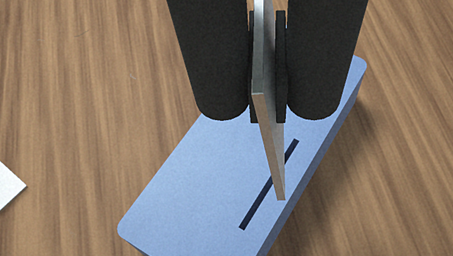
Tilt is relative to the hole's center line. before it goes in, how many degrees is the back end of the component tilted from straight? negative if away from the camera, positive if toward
-4°
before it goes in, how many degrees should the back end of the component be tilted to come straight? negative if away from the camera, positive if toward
+4°
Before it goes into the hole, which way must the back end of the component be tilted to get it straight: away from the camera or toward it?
The back end must be tilted 4° toward the camera.
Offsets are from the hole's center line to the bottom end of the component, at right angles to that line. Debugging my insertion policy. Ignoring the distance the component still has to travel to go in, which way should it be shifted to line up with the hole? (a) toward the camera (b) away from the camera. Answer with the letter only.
b
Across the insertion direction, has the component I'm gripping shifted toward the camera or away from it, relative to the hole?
It has shifted toward the camera.
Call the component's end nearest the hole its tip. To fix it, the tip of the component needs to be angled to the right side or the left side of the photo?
It needs to be angled to the left side.
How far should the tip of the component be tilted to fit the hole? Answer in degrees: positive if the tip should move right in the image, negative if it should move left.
-7°
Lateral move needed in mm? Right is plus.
-3.0 mm
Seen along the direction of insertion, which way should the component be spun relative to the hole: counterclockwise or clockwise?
It should be spun clockwise.
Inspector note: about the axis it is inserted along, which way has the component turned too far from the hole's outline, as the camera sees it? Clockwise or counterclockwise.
counterclockwise
